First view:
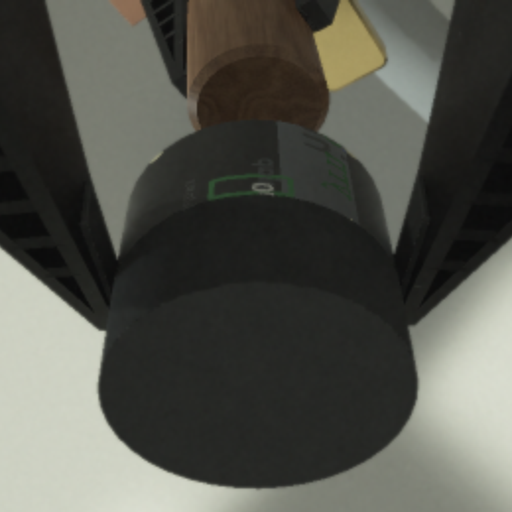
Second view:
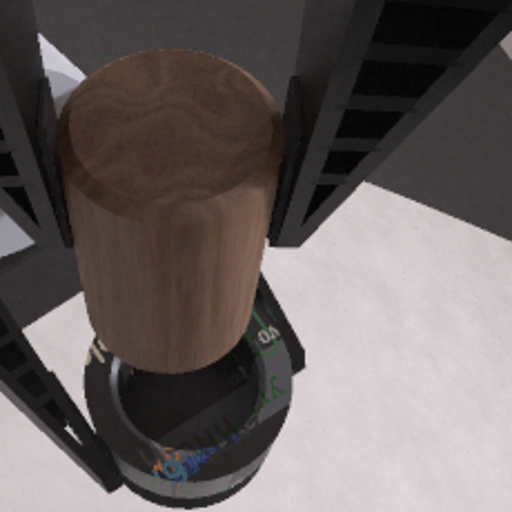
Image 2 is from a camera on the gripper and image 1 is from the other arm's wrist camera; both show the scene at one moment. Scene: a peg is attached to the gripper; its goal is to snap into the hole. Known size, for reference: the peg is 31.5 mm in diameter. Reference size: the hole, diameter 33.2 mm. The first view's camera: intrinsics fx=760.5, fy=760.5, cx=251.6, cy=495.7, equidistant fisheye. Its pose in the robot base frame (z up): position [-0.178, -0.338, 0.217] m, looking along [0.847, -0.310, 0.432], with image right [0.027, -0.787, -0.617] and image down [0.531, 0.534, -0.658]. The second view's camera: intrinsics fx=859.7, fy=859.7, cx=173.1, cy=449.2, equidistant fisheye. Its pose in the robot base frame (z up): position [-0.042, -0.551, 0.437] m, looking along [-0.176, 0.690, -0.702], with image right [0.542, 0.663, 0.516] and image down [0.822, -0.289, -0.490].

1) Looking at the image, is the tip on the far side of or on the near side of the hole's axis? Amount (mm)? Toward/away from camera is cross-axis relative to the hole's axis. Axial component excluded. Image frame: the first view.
6 mm to the near side
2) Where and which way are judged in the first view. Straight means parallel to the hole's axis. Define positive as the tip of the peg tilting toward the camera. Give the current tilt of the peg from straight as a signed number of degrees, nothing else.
-4
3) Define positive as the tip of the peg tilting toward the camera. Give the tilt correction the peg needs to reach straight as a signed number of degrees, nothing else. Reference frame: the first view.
4
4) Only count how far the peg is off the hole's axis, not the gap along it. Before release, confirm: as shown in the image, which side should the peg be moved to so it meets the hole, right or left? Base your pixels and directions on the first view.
Left
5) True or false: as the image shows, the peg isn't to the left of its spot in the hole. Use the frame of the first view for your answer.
True
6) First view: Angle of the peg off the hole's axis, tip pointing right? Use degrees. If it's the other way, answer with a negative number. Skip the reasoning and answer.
3
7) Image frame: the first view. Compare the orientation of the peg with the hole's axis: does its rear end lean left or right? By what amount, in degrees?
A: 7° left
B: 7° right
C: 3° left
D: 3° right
C
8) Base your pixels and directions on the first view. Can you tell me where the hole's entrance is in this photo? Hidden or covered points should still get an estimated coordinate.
(255, 230)
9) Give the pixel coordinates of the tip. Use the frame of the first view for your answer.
(259, 109)
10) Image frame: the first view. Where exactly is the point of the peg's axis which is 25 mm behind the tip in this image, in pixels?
(252, 56)
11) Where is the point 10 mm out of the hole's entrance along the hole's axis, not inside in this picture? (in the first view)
(254, 199)
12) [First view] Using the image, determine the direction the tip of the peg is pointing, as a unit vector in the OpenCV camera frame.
[0.06, 0.88, -0.47]
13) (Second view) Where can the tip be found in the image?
(169, 301)
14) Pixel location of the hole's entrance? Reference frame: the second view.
(188, 378)
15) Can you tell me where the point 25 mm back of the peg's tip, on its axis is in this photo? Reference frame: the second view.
(169, 232)
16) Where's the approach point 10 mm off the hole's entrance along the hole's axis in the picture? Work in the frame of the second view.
(189, 365)
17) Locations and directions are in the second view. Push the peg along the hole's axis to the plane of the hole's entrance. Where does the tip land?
(169, 361)
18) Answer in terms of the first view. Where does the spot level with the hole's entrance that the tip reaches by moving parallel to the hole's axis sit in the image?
(262, 205)
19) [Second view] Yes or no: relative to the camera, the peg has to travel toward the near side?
Yes
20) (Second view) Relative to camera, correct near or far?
Near
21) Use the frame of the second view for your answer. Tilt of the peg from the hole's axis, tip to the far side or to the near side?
near side
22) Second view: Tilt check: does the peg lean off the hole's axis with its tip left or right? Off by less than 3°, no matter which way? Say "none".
none
